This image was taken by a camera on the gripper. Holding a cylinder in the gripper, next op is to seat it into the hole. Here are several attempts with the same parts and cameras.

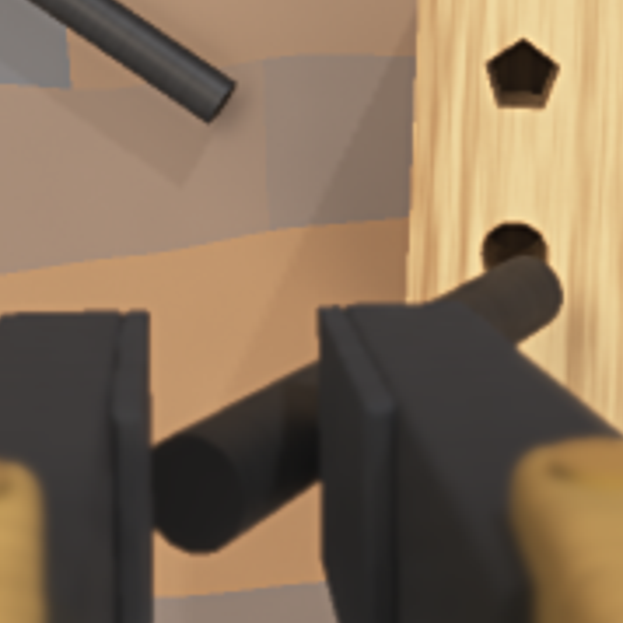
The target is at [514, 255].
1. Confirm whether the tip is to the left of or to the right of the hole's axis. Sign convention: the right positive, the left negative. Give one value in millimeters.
1.4
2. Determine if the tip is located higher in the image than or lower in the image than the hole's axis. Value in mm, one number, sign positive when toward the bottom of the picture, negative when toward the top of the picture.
-0.4
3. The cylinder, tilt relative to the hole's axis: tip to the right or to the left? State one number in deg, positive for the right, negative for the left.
17
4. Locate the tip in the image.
[527, 292]
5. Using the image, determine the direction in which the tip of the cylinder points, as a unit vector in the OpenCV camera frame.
[0.47, -0.04, 0.88]

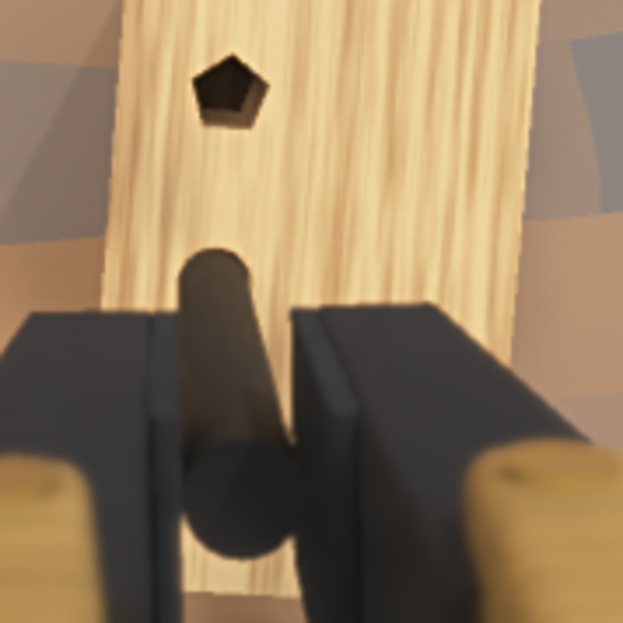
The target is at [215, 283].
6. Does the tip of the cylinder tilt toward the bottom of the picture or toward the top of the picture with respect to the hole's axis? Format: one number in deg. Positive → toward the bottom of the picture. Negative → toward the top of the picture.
0
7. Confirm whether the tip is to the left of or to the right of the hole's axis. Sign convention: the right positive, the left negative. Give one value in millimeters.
-0.5
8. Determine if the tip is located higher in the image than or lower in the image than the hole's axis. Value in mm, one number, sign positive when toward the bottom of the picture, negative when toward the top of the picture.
-1.2
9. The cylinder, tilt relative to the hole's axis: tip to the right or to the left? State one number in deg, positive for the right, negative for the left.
0
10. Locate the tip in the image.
[212, 285]
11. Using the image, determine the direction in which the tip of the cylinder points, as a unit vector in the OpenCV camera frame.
[-0.04, -0.04, 1.00]

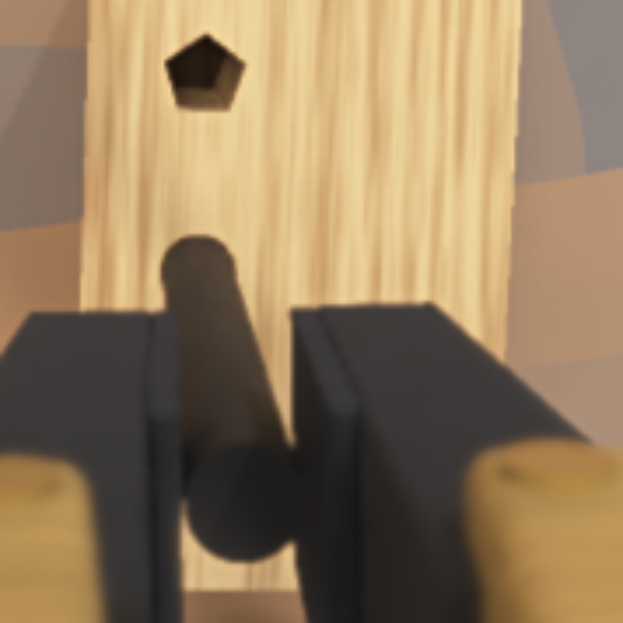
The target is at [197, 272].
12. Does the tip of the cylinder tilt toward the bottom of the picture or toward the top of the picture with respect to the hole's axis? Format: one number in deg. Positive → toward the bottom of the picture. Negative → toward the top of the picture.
0
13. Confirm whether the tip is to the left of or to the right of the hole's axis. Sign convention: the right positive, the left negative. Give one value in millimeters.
0.0
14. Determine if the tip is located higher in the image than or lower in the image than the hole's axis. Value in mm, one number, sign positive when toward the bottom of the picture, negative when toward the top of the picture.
-0.1
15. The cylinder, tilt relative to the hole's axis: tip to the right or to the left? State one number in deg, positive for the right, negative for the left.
1
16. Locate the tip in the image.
[197, 272]
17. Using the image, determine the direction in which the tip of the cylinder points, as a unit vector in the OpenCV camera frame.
[-0.07, -0.06, 1.00]

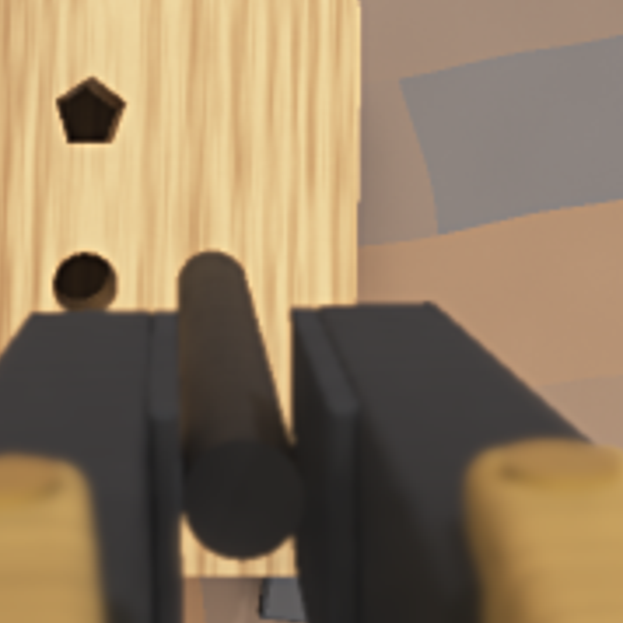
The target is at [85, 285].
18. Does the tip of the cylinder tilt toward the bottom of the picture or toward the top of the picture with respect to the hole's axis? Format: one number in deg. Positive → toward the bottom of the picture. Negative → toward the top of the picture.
-7
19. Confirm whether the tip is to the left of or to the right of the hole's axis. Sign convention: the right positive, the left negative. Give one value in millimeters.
12.7
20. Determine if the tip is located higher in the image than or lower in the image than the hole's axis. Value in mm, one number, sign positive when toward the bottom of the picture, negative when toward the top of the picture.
-1.8
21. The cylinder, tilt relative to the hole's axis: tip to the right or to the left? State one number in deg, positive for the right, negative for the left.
5
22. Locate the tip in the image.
[212, 285]
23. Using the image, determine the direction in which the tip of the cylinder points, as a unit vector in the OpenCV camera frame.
[-0.04, -0.04, 1.00]

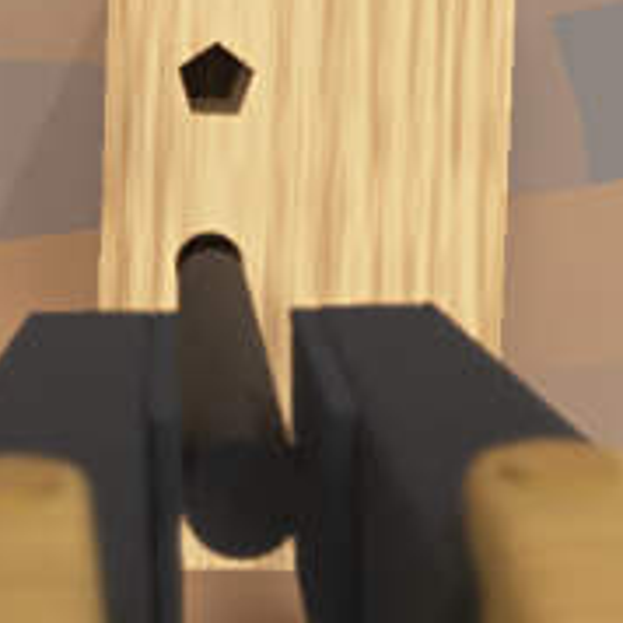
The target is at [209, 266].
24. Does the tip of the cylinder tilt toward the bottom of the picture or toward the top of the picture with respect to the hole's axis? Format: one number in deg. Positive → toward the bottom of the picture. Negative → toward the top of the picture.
0
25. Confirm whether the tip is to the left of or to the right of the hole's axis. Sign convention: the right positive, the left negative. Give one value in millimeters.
0.0
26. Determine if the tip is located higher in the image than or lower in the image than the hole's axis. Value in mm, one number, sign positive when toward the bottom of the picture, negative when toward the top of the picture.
0.0
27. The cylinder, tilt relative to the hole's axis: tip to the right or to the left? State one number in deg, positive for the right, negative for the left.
0
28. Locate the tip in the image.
[212, 285]
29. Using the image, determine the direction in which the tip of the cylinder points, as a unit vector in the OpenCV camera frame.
[-0.04, -0.04, 1.00]
